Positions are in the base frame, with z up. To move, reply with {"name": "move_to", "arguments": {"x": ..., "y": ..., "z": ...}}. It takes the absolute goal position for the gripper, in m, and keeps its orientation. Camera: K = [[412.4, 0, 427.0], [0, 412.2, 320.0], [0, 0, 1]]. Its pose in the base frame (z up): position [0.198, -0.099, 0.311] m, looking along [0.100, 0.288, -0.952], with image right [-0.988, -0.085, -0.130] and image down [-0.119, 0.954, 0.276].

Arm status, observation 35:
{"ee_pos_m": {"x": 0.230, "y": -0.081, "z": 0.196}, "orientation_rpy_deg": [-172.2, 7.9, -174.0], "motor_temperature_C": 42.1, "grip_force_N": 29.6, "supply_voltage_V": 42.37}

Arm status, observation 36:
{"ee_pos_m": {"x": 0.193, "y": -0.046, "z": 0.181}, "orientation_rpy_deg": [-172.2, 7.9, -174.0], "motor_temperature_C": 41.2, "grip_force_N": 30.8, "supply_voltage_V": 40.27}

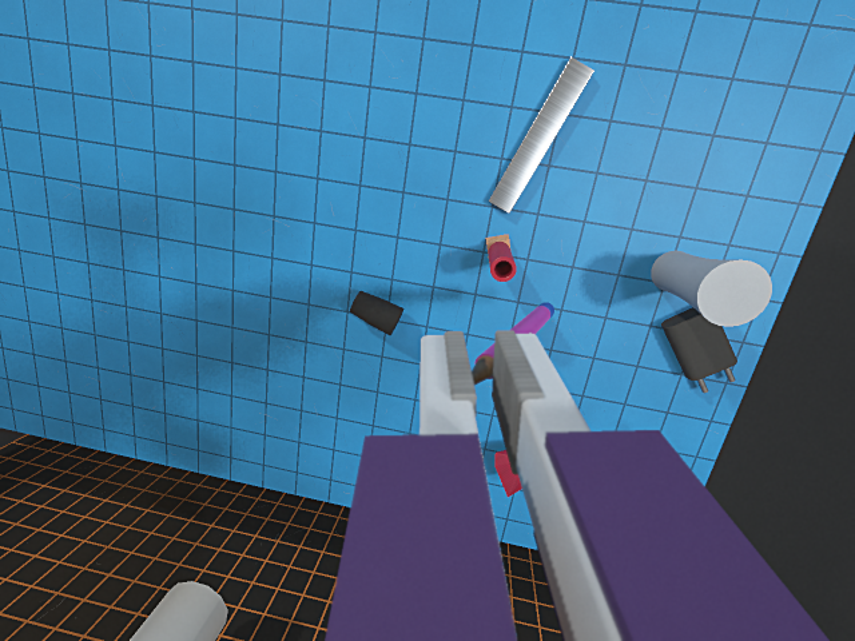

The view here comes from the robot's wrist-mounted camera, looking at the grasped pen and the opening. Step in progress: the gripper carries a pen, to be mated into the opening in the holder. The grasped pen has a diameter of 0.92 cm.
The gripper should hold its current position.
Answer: {"name": "move_to", "arguments": {"x": 0.193, "y": -0.046, "z": 0.181}}

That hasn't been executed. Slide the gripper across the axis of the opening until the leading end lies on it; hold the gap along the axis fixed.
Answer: {"name": "move_to", "arguments": {"x": 0.218, "y": -0.060, "z": 0.183}}

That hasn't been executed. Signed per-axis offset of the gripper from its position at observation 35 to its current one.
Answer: {"x": -0.037, "y": 0.035, "z": -0.015}
